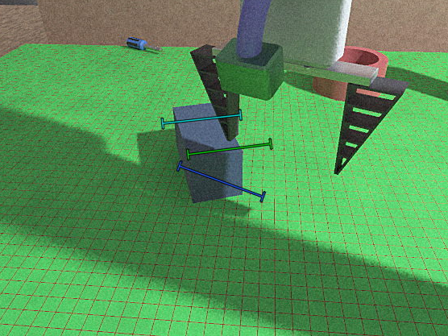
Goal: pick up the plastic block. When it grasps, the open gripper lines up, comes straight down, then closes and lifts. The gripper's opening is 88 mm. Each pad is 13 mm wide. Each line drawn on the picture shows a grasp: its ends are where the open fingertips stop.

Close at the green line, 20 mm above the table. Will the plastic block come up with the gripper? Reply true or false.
false
